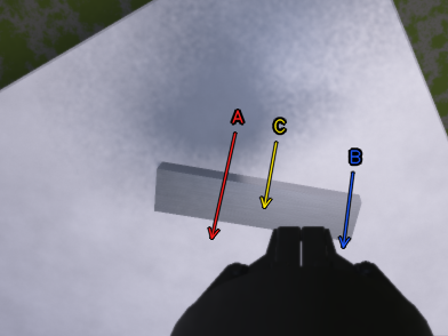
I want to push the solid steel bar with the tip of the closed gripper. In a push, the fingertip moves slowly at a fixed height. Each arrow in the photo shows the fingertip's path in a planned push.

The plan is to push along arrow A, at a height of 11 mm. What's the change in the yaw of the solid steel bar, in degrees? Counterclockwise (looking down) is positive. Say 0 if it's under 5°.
41
